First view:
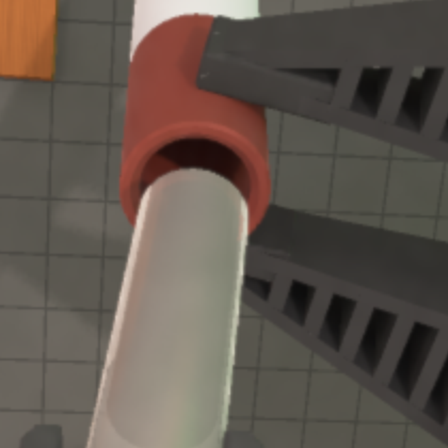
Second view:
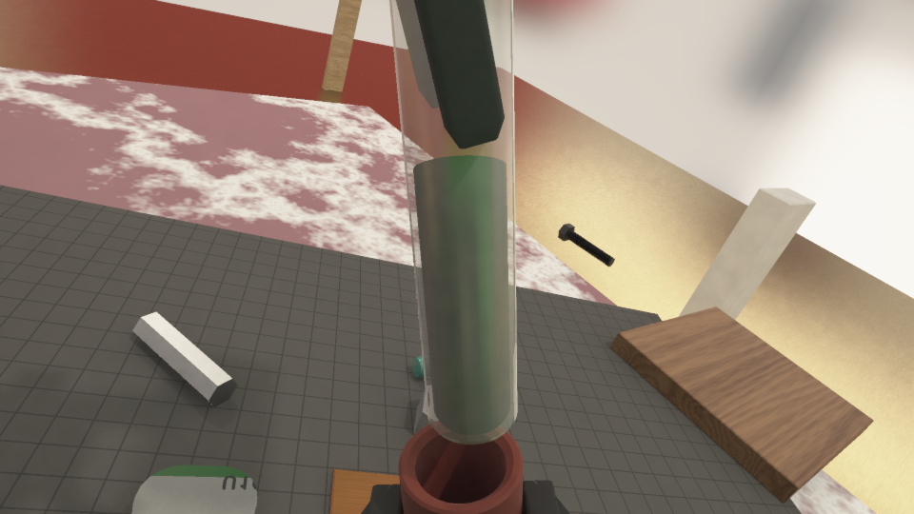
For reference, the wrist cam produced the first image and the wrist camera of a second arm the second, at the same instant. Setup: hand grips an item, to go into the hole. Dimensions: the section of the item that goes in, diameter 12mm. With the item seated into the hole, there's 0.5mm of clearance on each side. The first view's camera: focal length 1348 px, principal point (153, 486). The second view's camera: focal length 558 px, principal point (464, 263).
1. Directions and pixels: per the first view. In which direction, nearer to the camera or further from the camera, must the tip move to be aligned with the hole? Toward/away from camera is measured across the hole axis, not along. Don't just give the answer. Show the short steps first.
The first view: tip at (194, 213), hole at (194, 192)
The second view: tip at (472, 416), hole at (460, 459)
Let g be the gap along the axis, d the offset away from the first view's camera, and s the offset to the right in the first view
s ≈ 0.0 mm
In the first view it looks 2.2 mm out along the axis: 0.51 g + 0.86 d = 2.2
In the second view it looks 5.4 mm out along the axis: 0.67 g - 0.14 d - 0.73 s = 5.4
Solving: g = 7.6 mm, d = -2.0 mm
Answer: further

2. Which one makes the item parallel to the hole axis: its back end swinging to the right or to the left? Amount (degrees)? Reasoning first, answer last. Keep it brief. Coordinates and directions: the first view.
Tip at (194, 213)
30 mm back along its center line: (166, 383)
If it were straight, that would be at (192, 385)
The difference has a component of 26.2 px to the left
At about 10.7 px/mm, that's 26.2 / 10.7 = 2.4 mm
Its back end leans asin(2.4 / 30) = 5° that way, so its tip points to the right
Answer: 5° right

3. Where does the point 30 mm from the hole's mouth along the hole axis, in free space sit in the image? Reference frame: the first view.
(193, 352)

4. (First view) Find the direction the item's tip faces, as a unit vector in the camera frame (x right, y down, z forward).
[0.11, -0.68, 0.73]

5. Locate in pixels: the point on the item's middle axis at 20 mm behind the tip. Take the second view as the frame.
(465, 282)

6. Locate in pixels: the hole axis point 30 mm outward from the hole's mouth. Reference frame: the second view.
(451, 273)

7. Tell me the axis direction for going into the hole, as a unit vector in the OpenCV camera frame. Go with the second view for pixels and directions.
[0.03, 0.88, 0.48]

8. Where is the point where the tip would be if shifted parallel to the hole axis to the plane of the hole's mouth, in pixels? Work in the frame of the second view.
(474, 456)

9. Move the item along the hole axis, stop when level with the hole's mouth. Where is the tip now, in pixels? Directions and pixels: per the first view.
(194, 177)
